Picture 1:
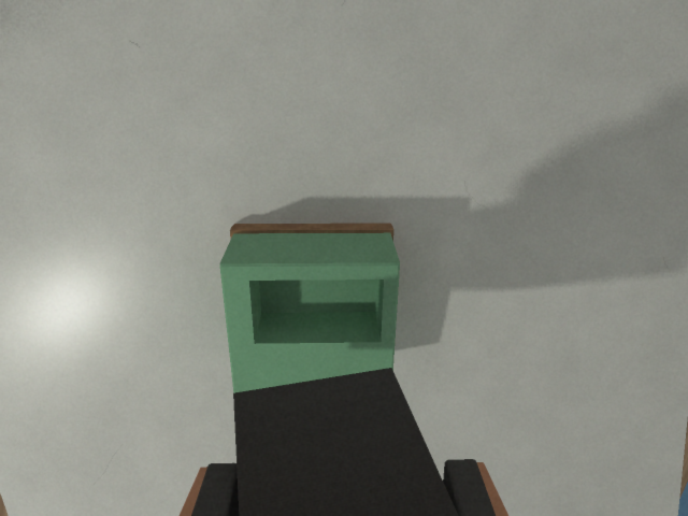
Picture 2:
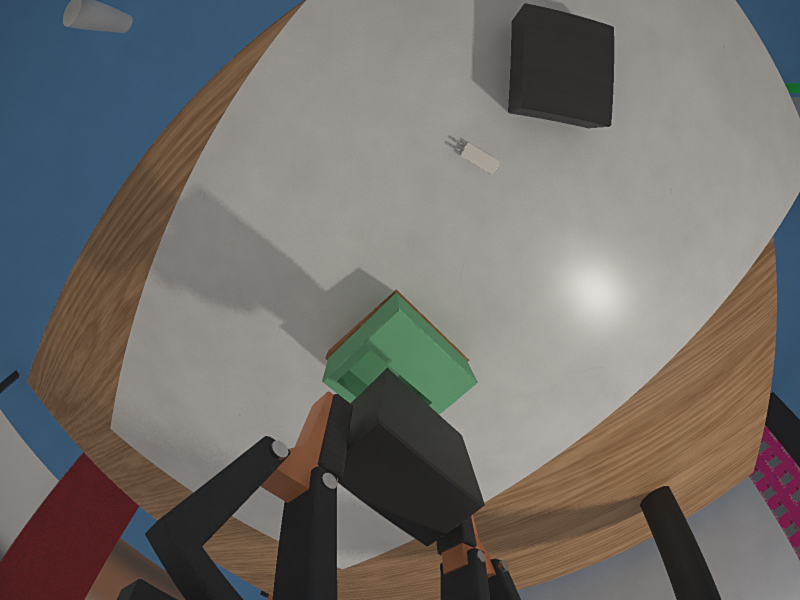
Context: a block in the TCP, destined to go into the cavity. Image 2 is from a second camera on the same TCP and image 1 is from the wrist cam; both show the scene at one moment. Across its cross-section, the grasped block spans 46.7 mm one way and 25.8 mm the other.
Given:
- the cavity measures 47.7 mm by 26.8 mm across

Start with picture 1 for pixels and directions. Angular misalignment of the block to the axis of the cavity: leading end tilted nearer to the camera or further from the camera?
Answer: nearer
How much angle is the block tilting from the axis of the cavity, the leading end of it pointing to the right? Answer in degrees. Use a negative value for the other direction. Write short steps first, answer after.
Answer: Leading end at (315,409)
30 mm back along its center line: (336,498)
If it were straight, that would be at (313,493)
The difference has a component of 23.4 px to the right
At about 3.97 px/mm, that's 23.4 / 3.97 = 5.9 mm
Its tail end leans asin(5.9 / 30) = 11° that way, so its leading end points to the left
Answer: -11
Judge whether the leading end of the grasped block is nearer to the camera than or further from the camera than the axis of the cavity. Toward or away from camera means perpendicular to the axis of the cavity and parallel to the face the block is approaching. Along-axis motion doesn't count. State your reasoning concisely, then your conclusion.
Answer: Picture 1: leading end at (315,409), cavity at (317,312)
Picture 2: leading end at (405,421), cavity at (385,392)
Let g be the gap along the axis, d the offset away from picture 1's camera, and s the offset to the right in picture 1
s ≈ 0.3 mm
In picture 1 it looks 29.3 mm out along the axis: 0.52 g + 0.86 d = 29.3
In picture 2 it looks 13.3 mm out along the axis: 0.53 g - 0.56 d - 0.63 s = 13.3
Solving: g = 37.5 mm, d = 11.4 mm
Answer: further
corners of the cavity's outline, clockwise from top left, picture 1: (249,280), (383,279), (380,342), (254,343)
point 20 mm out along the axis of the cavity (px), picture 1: (316,344)
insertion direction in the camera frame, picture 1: [-0.03, -0.42, 0.91]
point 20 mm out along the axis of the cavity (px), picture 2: (386,413)
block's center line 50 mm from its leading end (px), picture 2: (405,485)
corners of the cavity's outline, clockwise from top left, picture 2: (336,381), (370,349), (432,402), (398,430)
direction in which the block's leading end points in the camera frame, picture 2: [0.02, -0.09, 1.00]
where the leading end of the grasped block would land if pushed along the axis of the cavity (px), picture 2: (400,379)
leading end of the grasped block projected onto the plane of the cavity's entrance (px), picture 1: (317,338)
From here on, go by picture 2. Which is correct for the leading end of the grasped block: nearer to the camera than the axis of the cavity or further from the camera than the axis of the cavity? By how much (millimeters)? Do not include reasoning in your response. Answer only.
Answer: nearer, 7.5 mm
